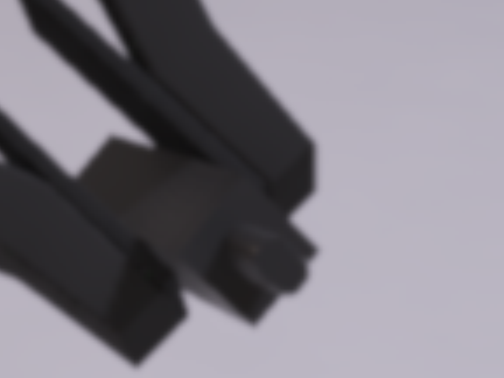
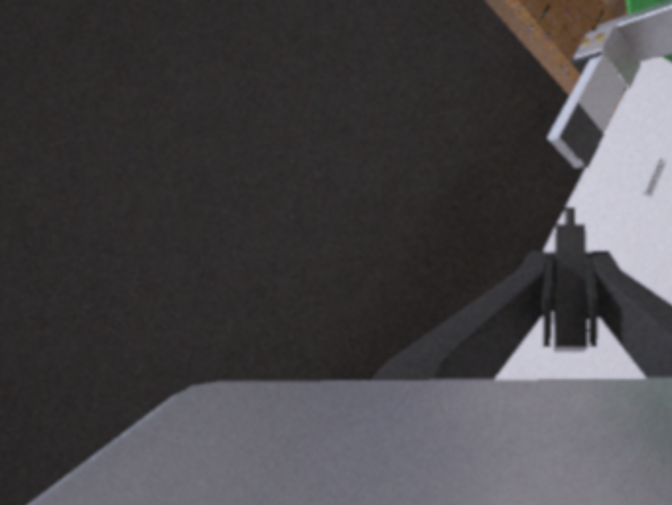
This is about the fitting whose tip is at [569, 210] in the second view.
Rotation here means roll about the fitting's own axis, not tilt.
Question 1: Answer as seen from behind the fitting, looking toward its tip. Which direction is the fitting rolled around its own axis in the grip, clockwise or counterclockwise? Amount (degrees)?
Clockwise, 5 degrees
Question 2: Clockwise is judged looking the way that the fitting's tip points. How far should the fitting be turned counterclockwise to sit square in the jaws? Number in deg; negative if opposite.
5
